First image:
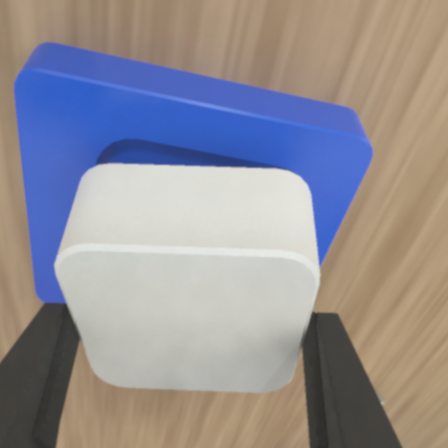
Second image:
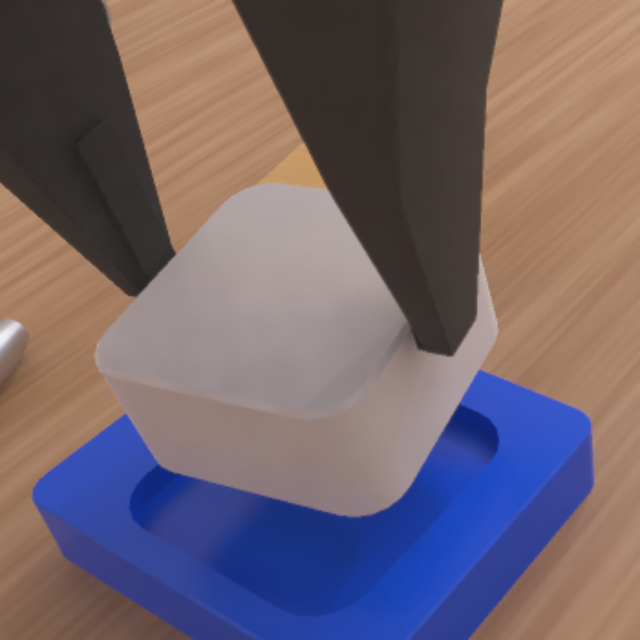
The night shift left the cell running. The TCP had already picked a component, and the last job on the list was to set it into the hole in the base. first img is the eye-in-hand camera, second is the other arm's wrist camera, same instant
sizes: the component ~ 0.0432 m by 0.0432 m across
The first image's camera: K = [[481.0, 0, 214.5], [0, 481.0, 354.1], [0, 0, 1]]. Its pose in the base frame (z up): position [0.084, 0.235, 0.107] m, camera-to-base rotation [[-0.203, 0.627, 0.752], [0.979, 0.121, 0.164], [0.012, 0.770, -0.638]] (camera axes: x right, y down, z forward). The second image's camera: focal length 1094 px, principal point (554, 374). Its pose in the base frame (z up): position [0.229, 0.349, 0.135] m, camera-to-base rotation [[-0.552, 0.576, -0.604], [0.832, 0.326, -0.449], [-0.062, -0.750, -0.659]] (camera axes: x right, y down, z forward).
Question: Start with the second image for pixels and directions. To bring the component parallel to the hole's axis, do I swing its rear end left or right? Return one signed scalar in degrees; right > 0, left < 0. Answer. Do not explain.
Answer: 6

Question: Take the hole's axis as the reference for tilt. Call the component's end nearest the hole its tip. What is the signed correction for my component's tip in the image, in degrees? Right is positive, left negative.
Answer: -6°
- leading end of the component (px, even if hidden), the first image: (196, 253)
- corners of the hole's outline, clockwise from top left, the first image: (95, 130), (318, 173), (258, 321), (92, 299)
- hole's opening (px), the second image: (317, 467)

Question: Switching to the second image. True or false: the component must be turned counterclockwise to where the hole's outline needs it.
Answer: False

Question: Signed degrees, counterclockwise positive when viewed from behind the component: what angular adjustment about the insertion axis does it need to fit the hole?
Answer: -11
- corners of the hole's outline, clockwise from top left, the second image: (105, 506), (310, 340), (520, 429), (326, 636)

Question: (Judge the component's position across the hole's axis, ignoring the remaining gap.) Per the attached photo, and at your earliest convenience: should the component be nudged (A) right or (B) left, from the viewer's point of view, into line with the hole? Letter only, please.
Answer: B

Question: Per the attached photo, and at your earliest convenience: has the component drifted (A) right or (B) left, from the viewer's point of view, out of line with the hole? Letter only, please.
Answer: A
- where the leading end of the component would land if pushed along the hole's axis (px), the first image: (197, 221)
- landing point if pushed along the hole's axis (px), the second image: (345, 442)
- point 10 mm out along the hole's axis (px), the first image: (191, 271)
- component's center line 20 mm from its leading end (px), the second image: (289, 290)
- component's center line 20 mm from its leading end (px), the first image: (190, 329)

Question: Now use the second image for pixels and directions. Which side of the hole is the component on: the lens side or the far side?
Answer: the far side
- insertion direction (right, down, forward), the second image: [0.06, 0.75, 0.66]
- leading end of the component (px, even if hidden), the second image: (331, 388)
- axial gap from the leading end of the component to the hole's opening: 11.7 mm
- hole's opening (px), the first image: (192, 243)

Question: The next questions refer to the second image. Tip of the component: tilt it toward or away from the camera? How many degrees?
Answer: Toward, 2°
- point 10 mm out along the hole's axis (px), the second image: (303, 421)
